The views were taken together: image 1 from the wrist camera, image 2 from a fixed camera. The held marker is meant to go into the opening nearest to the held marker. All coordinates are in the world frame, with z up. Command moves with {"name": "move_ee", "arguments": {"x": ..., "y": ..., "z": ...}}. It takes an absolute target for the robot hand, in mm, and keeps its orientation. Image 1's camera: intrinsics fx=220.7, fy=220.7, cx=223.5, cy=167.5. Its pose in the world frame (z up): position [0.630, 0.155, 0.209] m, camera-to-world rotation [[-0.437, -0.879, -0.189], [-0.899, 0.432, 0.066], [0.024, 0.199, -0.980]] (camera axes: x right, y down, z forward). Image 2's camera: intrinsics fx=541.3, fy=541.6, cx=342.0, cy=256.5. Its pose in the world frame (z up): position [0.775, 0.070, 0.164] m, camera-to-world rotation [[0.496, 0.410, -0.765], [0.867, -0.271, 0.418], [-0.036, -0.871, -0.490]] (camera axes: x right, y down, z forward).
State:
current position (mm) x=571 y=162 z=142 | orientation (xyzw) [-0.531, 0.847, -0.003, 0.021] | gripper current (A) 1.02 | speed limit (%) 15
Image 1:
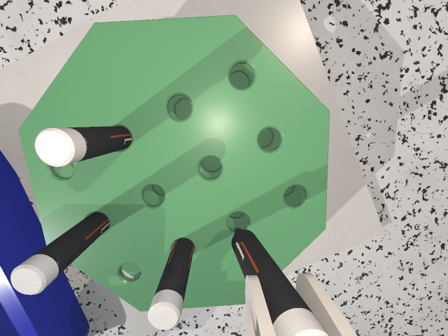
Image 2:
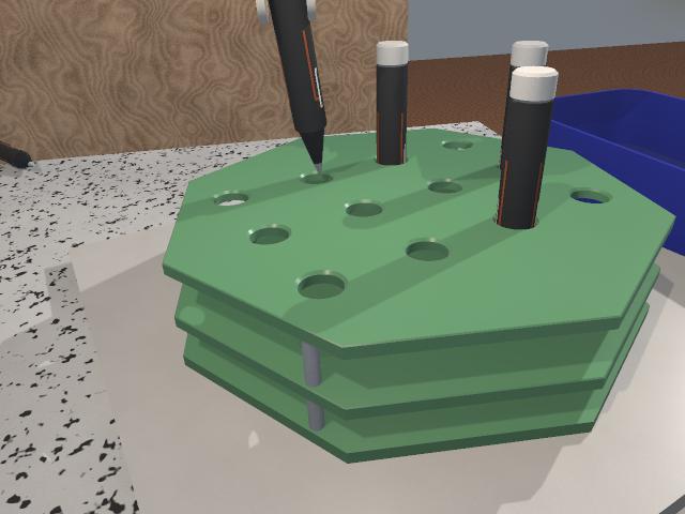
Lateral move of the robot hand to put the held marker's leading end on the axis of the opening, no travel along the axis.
{"name": "move_ee", "arguments": {"x": 573, "y": 159, "z": 142}}
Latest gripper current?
1.02 A
